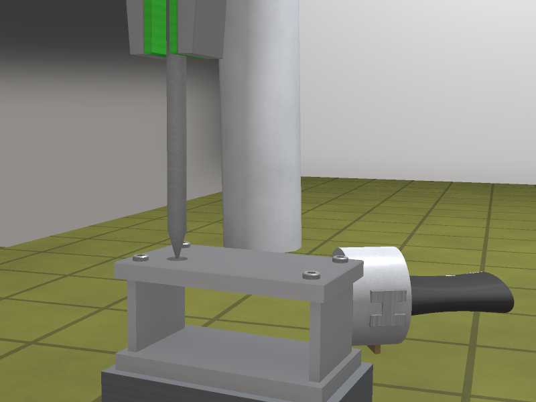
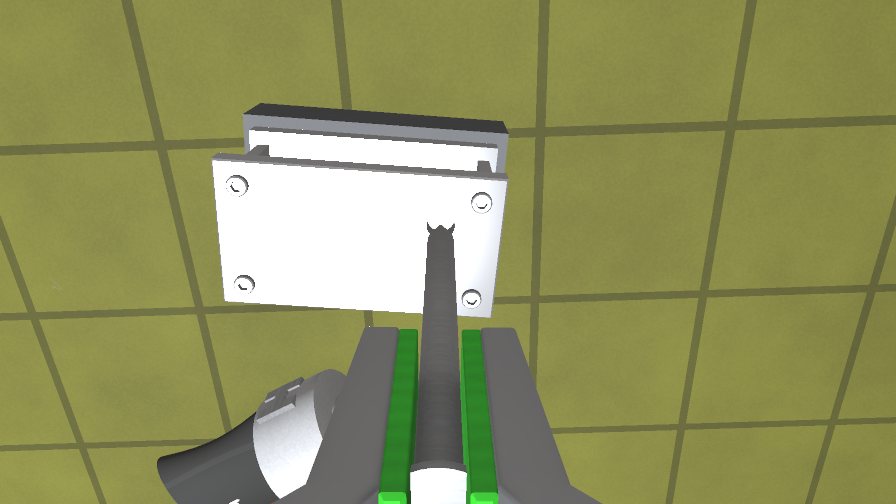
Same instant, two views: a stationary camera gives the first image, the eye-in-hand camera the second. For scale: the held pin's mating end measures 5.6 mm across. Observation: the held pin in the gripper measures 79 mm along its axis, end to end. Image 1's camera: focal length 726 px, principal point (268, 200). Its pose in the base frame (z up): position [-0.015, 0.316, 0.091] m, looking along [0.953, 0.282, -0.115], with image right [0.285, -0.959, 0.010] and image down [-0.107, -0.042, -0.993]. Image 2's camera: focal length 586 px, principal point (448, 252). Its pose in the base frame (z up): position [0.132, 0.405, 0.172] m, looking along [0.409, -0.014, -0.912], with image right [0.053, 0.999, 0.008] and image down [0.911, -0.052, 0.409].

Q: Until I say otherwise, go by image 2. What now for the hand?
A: It's lined up and straight, so guide it straight in.
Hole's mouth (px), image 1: (177, 258)
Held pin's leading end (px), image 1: (177, 258)
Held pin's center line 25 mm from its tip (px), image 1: (176, 173)
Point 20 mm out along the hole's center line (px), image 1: (176, 191)
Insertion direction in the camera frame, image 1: [-0.01, 0.99, 0.12]
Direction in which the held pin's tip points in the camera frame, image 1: [-0.01, 0.99, 0.12]
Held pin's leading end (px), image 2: (440, 226)
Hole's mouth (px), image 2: (440, 225)
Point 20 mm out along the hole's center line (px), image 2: (440, 263)
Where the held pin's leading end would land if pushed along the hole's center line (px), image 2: (440, 225)
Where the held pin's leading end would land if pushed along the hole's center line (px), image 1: (177, 258)
